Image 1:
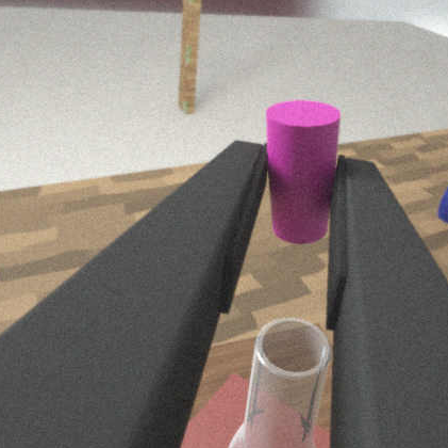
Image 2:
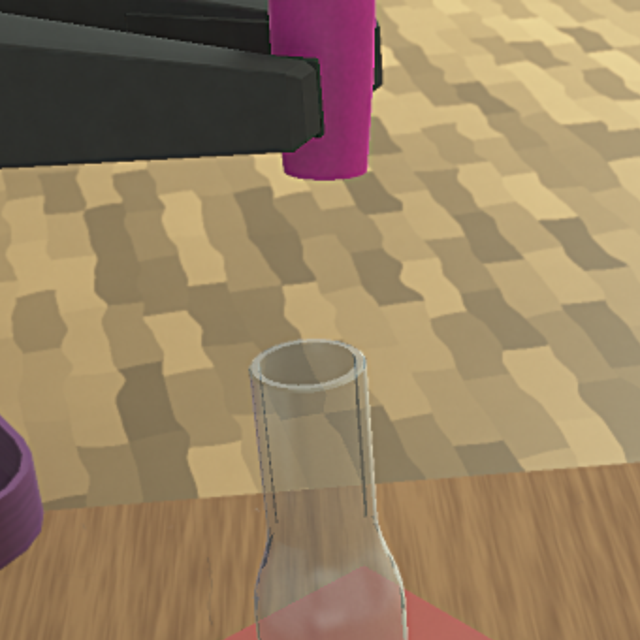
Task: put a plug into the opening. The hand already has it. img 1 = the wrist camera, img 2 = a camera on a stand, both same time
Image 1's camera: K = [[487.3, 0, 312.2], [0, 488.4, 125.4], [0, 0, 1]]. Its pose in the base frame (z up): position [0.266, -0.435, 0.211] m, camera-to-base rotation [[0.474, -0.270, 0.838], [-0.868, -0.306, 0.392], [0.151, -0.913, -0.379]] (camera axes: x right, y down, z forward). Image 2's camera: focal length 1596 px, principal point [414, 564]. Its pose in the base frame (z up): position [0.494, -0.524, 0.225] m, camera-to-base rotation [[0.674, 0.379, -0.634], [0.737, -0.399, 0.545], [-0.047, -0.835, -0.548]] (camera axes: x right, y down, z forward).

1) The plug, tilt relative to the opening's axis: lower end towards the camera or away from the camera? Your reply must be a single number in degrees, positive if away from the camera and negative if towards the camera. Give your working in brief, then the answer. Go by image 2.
If it were straight, the plug would be seen about 71° from end-on
It's seen about 77° from end-on
Its top leans 77 - 71 = 6° away from the camera, so its lower end points towards the camera
Answer: -6

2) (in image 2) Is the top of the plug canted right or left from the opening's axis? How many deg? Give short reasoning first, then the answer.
Lower end at [325, 170]
10 mm back along its center line: [323, 89]
If it were straight, that would be at [319, 91]
The difference has a component of 4.9 px right
At about 8.09 px/mm, that's 4.9 / 8.09 = 0.6 mm
Its top leans asin(0.6 / 10) = 3° that way, so its lower end points left
Answer: right, 3 degrees
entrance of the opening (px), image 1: [293, 345]
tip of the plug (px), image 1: [299, 227]
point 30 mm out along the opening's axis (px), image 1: [315, 224]
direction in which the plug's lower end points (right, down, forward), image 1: [-0.04, 0.93, 0.37]
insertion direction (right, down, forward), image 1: [-0.15, 0.91, 0.38]
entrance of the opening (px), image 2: [307, 363]
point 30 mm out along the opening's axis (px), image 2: [287, 146]
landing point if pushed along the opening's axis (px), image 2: [340, 358]
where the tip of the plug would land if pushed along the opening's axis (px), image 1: [282, 329]

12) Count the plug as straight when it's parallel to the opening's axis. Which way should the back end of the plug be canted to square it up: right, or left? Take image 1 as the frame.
It should be canted right.

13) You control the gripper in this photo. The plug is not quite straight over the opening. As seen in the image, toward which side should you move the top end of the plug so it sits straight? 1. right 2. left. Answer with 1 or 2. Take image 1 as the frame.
1

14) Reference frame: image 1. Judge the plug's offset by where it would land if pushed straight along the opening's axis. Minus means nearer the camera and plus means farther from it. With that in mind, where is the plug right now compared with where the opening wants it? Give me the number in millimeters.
+3.6 mm

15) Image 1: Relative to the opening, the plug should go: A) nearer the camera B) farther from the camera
A
